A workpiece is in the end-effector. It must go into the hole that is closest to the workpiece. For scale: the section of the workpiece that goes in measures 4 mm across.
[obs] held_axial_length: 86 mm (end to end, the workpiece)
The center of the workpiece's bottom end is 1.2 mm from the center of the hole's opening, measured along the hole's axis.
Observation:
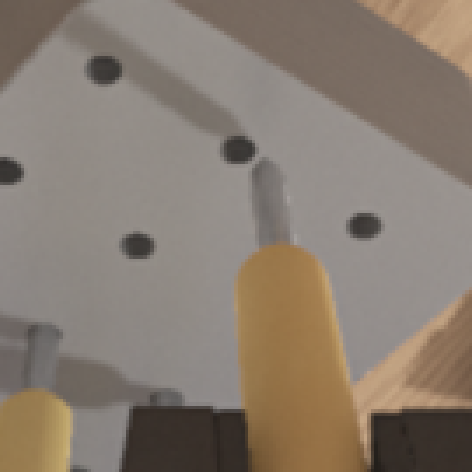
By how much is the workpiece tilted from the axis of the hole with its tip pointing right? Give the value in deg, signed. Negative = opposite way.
-1
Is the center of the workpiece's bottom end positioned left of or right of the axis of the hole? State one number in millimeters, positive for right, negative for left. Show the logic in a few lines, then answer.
Tip at (263, 159), hole at (237, 150)
Gap along the axis ≈ 1.2 mm
Pushed straight in, it lands at (263, 151)
Its miss has a component of 25.4 px right
Scale that way ≈ 8.57 px/mm
Offset = 25.4 / 8.57 = 3.0 mm
So: +3.0
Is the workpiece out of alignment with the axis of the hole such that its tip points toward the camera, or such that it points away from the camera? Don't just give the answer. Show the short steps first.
If it were straight, the workpiece would be seen about 45° from end-on
It's seen about 21° from end-on
Its tail end leans 45 - 21 = 24° toward the camera, so its tip points away from the camera
So: away
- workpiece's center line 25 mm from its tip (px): (277, 255)
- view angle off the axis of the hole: 45 degrees
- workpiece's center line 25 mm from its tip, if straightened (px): (274, 348)
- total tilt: 24 degrees
